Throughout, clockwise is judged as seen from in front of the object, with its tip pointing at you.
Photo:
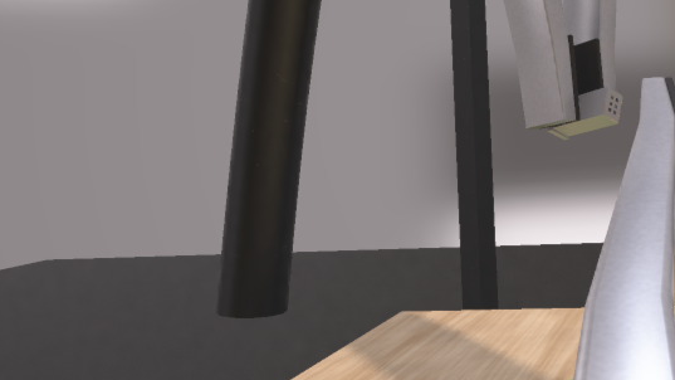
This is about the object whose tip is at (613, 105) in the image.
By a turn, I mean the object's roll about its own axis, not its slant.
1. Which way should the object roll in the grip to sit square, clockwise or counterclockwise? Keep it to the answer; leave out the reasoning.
Counterclockwise
